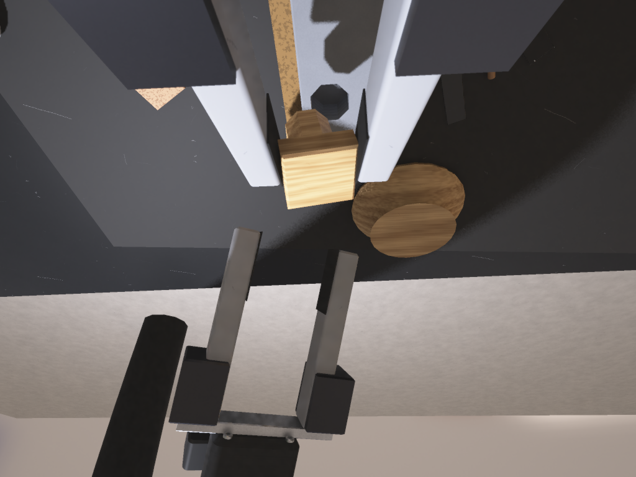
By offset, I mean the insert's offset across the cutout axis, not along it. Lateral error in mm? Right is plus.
-11.5 mm

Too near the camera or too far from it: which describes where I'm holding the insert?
Too near the camera.

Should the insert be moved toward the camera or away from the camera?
away from the camera

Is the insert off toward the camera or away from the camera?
toward the camera

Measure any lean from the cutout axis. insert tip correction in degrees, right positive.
11

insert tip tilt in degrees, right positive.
-11

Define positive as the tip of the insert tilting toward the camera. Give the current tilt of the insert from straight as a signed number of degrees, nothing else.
2

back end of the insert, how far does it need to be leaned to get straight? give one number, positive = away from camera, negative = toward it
-2°
